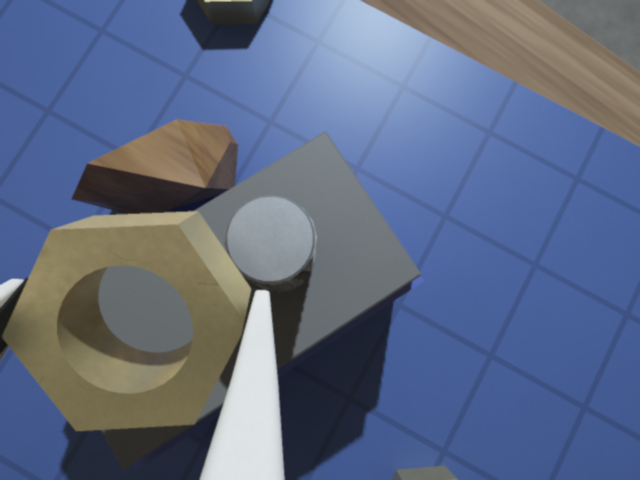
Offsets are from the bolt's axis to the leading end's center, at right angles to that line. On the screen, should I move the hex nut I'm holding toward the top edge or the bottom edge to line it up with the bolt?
top

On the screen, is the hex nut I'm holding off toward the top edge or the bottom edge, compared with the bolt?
bottom

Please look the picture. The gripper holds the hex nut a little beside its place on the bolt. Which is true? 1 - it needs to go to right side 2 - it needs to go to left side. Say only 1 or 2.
1

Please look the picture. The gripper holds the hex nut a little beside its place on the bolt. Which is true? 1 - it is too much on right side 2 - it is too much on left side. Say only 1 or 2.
2

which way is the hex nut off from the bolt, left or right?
left

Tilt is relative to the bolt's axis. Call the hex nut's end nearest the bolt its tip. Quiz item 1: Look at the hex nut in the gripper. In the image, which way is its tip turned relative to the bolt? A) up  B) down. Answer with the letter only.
A

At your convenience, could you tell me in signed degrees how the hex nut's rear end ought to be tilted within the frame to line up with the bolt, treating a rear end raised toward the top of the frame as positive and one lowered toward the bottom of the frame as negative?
+18.2°

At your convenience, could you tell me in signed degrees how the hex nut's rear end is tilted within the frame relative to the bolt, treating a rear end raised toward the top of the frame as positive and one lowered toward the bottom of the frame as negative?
-18.2°
